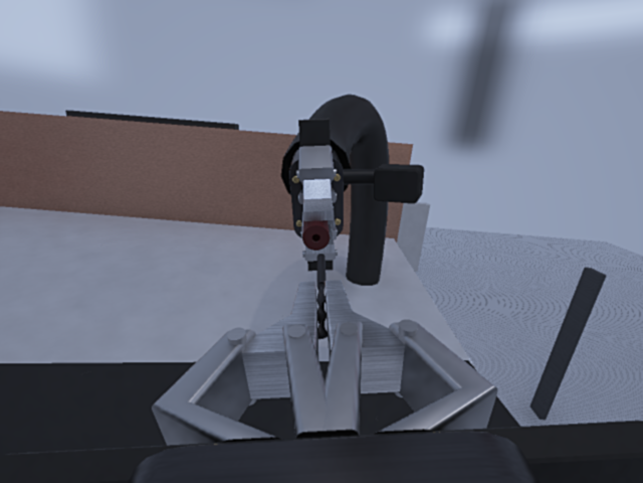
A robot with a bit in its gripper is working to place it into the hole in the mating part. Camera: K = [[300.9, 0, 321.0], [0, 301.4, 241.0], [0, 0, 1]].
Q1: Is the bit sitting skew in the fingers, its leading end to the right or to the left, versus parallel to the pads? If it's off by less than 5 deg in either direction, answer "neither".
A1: neither
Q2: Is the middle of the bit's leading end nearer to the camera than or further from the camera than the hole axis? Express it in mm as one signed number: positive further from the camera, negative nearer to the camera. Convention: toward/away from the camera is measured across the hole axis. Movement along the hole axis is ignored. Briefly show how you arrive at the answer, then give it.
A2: Leading end at [321, 256], hole at [316, 238]
Gap along the axis ≈ 29.7 mm
Pushed straight in, it lands at [319, 230]
Its miss has a component of 7.9 px nearer to the camera
Scale that way ≈ 1.68 px/mm
Offset = 7.9 / 1.68 = 4.7 mm
Answer: -4.7
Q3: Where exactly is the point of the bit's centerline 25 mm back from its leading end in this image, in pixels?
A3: [321, 288]
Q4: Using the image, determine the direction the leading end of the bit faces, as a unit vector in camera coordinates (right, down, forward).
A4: [-0.01, -0.44, 0.90]
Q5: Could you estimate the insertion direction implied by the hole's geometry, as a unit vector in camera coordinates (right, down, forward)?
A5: [-0.03, -0.43, 0.90]
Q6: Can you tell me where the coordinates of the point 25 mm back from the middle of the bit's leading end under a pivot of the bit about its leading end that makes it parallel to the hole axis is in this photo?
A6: [322, 288]
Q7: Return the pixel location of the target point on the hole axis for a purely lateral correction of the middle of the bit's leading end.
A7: [317, 265]
